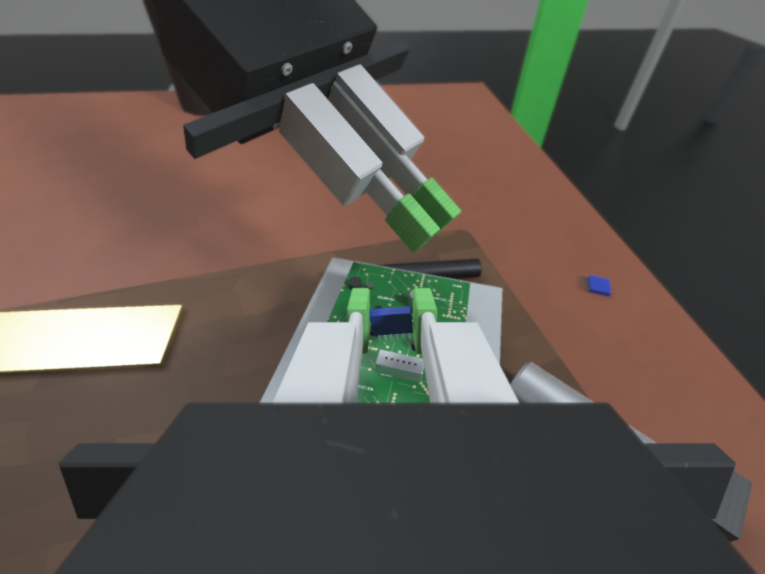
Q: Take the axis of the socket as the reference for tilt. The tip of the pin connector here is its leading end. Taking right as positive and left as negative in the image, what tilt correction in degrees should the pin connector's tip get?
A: -7°
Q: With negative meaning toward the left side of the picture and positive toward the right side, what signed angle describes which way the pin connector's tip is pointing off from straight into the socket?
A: +7°
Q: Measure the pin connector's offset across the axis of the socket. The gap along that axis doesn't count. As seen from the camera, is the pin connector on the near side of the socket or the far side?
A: far
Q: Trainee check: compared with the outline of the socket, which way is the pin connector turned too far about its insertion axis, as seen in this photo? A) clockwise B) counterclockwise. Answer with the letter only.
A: B
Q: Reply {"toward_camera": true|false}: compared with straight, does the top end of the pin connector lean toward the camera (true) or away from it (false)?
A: {"toward_camera": true}
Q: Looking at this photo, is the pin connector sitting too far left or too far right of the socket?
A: It's sitting too far left.
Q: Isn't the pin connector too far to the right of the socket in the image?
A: No
